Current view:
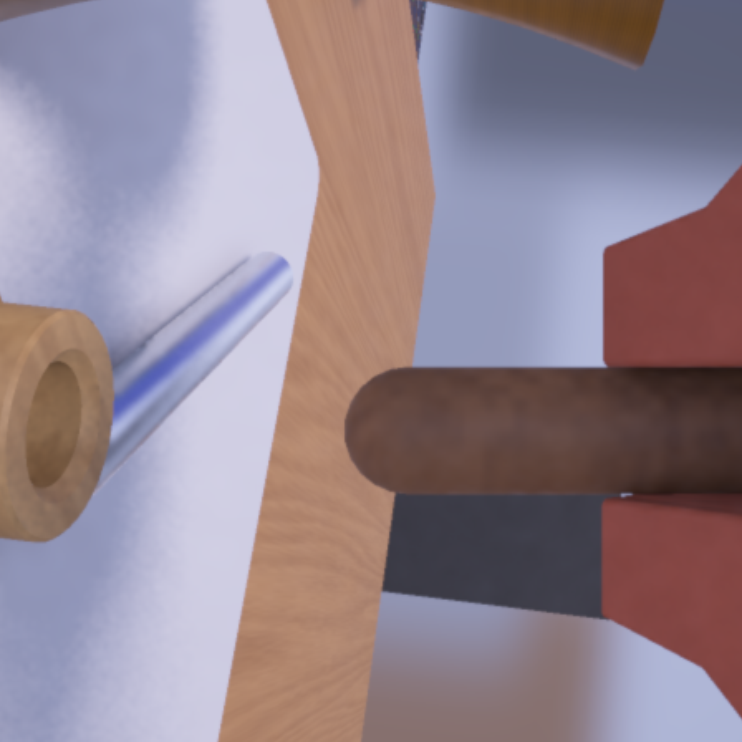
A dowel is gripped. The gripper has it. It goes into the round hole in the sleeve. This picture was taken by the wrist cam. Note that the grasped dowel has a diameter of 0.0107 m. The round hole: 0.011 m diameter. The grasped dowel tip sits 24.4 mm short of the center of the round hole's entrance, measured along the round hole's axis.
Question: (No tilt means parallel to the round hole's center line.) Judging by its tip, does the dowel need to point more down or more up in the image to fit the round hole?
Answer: up
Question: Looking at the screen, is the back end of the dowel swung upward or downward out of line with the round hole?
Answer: upward
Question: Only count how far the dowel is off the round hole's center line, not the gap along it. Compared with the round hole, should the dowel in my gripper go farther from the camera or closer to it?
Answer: It should go farther from the camera.
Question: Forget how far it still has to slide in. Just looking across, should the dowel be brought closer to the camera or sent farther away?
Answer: farther away
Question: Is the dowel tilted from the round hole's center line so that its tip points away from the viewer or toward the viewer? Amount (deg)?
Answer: 4° toward
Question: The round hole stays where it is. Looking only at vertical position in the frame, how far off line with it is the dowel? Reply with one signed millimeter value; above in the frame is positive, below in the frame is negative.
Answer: +2.4 mm
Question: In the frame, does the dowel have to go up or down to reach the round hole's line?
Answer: It has to go down in the frame.
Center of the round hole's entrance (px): (65,426)
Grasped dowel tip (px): (345,430)
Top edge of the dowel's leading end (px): (345,417)
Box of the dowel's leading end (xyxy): [344, 417, 346, 442]
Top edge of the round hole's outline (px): (75,363)
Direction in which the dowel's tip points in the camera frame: [-1.00, 0.00, -0.02]
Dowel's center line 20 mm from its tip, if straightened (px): (583,457)
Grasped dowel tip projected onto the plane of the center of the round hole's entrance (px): (64,397)
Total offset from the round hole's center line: 2.6 mm
